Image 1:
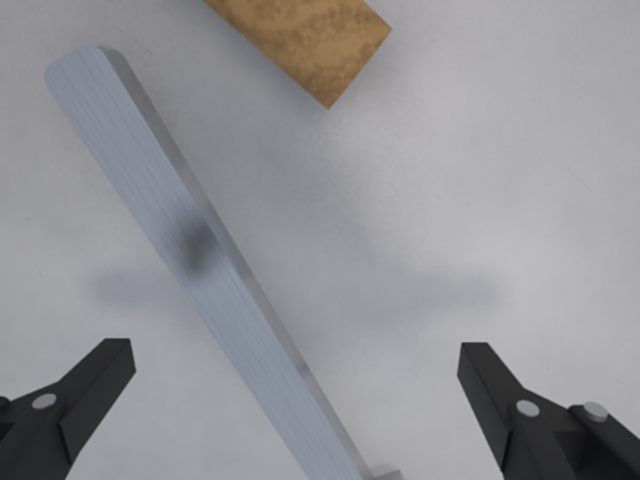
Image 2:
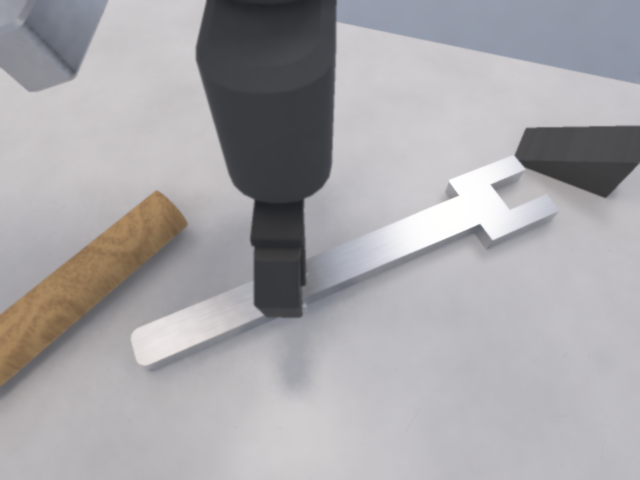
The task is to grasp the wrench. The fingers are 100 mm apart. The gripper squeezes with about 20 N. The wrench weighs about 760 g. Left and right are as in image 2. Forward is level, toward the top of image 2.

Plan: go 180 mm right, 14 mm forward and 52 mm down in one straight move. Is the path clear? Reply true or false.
false
